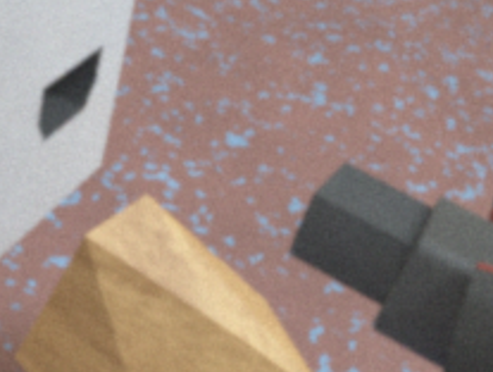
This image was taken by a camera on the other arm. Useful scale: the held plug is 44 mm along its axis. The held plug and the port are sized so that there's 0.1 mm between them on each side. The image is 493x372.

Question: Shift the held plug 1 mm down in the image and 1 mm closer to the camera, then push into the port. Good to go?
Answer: No. Tilt the held plug's rear end 2 degrees up in the image and 3 degrees farther from the camera, pivoting on its tip. Roll it 13 degrees counterclockwise, as seen from its rear end. Then make that move, and guide it straight in.
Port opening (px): (69,95)
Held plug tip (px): (315,208)
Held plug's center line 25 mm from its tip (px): (455,285)
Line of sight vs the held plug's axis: 83 degrees
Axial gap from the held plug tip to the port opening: 45 mm
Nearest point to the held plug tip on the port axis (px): (313,212)
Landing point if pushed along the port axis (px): (72,92)
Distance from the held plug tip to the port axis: 1 mm
